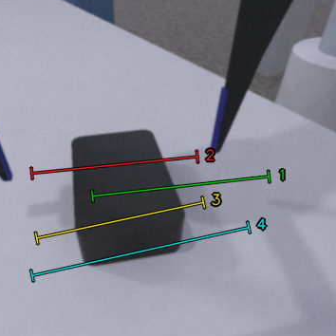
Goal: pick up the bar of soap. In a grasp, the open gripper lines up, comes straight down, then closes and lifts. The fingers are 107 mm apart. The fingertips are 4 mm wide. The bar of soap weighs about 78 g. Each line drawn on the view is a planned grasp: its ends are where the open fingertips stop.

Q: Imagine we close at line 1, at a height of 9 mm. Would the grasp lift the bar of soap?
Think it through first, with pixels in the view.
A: Open fingertips: (92, 196) and (268, 176)
Way in: a finger hits the bar of soap at (88, 175).
Answer: No.
